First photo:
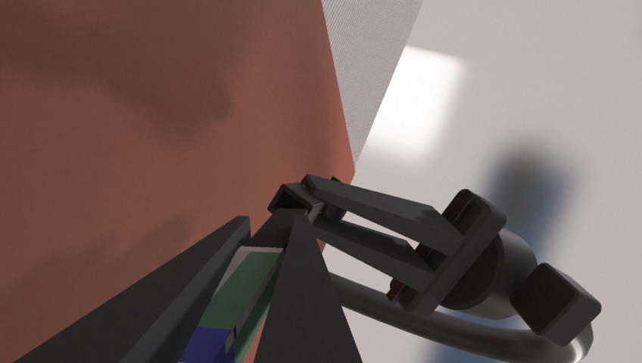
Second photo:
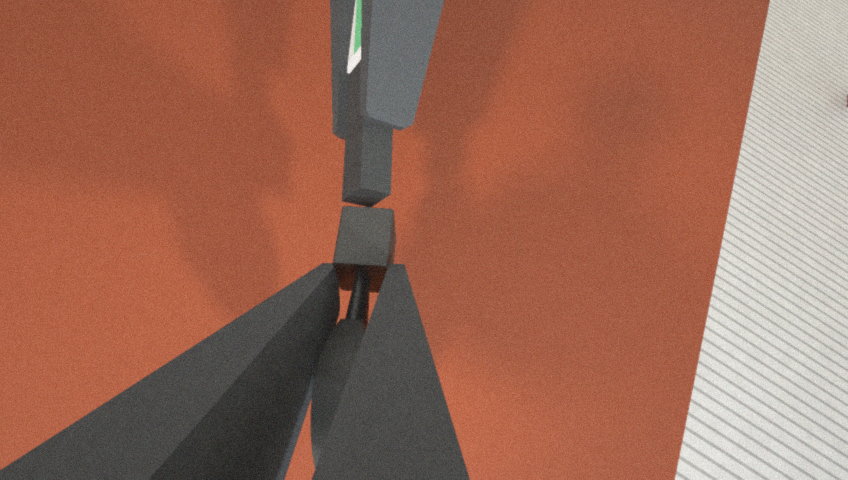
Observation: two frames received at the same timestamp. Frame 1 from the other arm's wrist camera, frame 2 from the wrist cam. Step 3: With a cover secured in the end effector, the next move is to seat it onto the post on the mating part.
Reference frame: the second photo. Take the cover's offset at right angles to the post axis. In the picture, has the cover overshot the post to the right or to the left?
It has overshot to the right.
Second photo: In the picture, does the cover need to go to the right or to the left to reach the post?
It needs to go to the left.
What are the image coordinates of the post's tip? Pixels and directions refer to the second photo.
x=365, y=198
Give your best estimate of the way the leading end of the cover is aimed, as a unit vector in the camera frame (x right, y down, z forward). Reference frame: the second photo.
[0.06, -0.88, 0.48]
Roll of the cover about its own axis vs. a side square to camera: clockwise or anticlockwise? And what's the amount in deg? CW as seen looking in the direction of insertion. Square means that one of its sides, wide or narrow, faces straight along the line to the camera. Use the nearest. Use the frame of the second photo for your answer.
9° anticlockwise
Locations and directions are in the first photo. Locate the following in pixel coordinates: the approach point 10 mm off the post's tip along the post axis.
x=297, y=213
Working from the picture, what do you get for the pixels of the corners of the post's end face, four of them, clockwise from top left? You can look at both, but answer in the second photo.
x=341, y=201, x=360, y=187, x=390, y=194, x=370, y=207
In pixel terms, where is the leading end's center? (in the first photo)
x=289, y=207
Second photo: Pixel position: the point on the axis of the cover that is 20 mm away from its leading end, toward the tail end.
x=363, y=277
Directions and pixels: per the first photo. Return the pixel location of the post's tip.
x=292, y=219
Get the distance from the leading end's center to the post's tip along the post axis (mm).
7.3
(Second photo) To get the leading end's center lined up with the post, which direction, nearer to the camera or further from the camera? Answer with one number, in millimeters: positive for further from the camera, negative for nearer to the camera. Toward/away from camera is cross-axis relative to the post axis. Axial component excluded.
-4.4
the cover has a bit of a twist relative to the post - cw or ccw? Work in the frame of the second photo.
ccw
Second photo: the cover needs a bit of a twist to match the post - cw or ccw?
cw
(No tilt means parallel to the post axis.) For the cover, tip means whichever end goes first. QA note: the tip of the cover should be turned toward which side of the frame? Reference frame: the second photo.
Left
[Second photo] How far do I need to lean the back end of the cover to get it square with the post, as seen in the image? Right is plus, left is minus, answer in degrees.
5°
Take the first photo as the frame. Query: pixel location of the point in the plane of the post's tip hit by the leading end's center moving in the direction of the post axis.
x=286, y=212
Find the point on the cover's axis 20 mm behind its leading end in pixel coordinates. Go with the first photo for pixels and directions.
x=303, y=203
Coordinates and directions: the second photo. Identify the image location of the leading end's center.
x=370, y=223
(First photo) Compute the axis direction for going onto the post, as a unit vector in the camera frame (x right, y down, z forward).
[-0.14, 0.24, -0.96]
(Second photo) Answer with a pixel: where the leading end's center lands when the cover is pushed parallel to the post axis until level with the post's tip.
x=371, y=203
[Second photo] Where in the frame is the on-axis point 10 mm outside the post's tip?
x=364, y=226
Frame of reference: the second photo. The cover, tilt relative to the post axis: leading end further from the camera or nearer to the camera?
further
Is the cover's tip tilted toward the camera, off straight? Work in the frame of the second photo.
No.
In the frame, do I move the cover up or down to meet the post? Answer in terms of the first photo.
down
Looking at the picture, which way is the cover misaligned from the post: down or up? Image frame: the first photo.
Up
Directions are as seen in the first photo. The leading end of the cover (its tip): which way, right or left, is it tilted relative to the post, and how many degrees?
Left, 9°
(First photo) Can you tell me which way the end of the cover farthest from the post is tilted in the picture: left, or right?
Right
